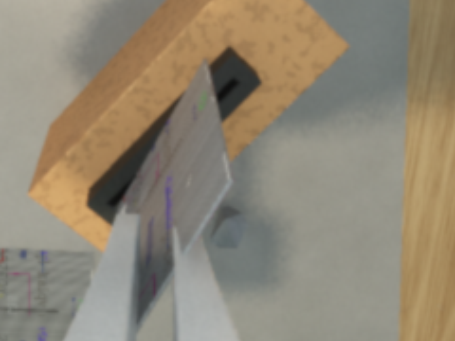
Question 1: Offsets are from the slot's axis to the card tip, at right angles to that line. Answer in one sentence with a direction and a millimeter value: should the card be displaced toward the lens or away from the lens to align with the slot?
It should be displaced 4.4 mm away from the lens.
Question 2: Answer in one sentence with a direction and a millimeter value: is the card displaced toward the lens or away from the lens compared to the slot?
It is displaced 4.4 mm toward the lens.
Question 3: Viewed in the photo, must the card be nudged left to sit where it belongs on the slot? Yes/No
No
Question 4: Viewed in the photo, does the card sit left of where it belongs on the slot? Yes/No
Yes
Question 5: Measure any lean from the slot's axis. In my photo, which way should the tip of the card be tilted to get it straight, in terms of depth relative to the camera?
Toward the camera
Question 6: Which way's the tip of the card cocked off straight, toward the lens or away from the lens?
Away
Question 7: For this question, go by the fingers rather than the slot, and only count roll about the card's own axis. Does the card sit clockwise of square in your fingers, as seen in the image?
Yes
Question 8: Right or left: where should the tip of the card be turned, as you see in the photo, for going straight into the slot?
left
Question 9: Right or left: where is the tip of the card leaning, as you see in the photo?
right
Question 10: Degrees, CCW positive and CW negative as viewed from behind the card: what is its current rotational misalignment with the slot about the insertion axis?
14.2°
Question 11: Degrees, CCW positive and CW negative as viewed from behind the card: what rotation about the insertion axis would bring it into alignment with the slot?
-14.2°
